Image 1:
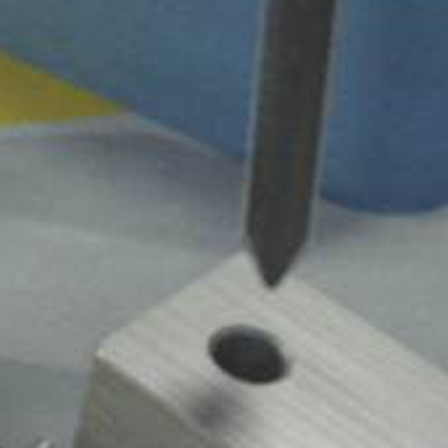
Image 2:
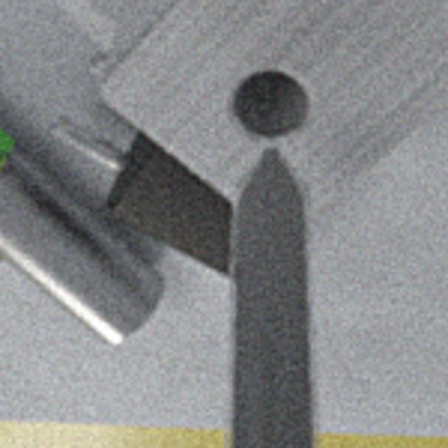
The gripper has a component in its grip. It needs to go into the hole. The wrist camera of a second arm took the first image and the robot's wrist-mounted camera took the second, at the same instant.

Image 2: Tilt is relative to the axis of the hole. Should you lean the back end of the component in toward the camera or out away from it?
toward
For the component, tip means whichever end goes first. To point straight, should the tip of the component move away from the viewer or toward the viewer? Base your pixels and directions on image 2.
away
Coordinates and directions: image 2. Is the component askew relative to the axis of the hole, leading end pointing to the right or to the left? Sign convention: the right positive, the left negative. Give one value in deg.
0
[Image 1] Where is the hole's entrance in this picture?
(250, 354)
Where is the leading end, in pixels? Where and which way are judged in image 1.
(270, 287)
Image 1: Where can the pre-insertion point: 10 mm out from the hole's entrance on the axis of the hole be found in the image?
(267, 296)
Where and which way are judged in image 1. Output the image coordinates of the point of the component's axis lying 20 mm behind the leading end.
(284, 160)
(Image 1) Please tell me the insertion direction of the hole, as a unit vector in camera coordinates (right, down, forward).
[-0.16, 0.82, 0.56]
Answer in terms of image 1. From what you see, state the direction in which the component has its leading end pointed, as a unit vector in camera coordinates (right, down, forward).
[-0.01, 0.82, 0.57]
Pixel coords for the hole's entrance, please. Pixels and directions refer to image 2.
(271, 108)
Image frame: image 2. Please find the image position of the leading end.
(271, 152)
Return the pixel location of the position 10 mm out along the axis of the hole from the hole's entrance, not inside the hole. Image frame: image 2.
(271, 146)
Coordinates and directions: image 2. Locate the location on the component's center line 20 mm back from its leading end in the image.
(271, 268)
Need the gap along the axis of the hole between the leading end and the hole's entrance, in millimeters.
11.6
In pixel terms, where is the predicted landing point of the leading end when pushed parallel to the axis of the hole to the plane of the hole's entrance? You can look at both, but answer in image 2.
(271, 107)
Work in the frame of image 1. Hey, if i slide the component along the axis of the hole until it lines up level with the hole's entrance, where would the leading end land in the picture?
(251, 354)
